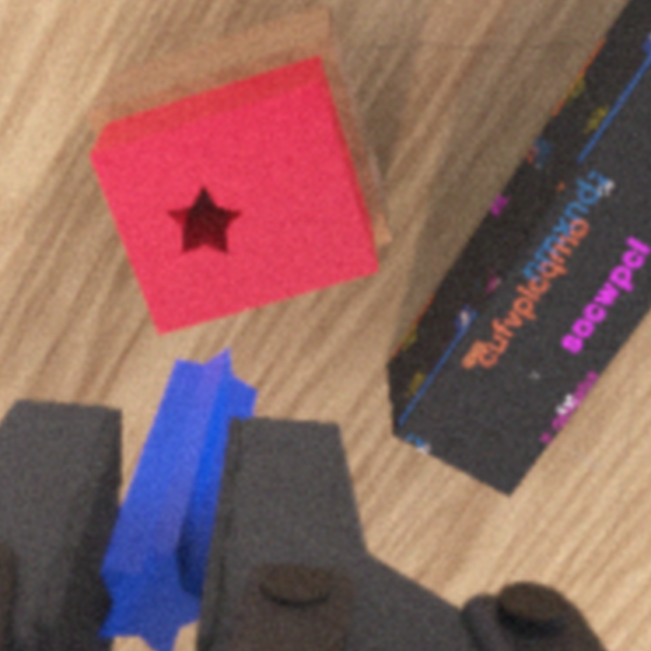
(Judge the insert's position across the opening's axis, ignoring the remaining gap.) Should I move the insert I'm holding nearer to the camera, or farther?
I should move it farther.

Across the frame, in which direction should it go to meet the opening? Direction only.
left

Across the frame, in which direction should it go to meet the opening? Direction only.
left

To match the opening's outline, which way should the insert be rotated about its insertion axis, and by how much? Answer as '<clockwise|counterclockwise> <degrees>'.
counterclockwise 21

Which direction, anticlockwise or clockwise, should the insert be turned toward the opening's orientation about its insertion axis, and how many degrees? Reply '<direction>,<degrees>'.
anticlockwise,21

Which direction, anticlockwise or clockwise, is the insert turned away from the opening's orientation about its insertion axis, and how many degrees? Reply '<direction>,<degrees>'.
clockwise,21

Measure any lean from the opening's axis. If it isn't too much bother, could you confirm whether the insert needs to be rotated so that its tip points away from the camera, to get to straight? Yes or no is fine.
No

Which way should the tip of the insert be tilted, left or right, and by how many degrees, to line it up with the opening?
Left, 2 degrees

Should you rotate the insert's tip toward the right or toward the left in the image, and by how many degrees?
Toward the left, 2°

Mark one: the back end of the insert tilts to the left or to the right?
left
